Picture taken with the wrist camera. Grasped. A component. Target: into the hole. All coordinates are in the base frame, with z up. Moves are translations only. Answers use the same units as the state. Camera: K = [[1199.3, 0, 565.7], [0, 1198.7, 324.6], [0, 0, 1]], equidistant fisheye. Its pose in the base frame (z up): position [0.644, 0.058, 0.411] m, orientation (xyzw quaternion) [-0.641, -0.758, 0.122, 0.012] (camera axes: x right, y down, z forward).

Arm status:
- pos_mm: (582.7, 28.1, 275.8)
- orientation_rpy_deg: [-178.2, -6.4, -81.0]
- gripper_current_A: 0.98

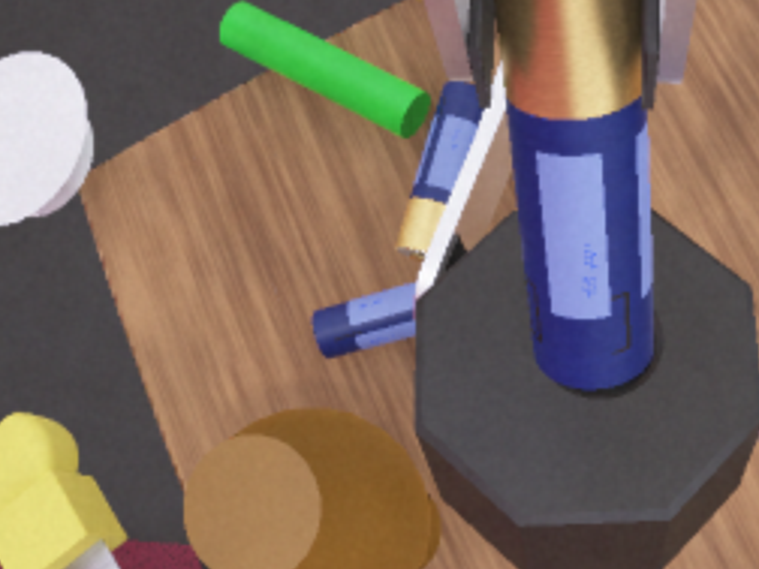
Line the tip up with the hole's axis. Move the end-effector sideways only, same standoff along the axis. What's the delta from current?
(-11.0, -1.3, -2.8)
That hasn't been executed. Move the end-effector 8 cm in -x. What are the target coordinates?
(502.7, 28.1, 275.8)
